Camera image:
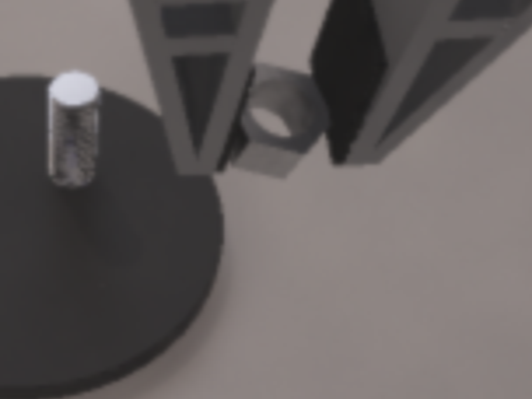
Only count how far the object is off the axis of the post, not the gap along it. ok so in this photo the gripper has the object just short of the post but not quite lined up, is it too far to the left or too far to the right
too far to the right
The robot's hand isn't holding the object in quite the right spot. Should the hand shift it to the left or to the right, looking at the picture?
It should shift it to the left.
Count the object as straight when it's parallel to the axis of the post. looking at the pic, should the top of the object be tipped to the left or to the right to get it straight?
left
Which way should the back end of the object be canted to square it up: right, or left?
It should be canted left.
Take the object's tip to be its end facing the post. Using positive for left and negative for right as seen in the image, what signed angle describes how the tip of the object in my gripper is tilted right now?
15°
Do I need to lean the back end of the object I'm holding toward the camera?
No.
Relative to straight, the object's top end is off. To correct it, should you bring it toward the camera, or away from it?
away
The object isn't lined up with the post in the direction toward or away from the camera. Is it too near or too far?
Too near
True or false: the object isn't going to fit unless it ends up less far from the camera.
False
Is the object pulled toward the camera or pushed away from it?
pulled
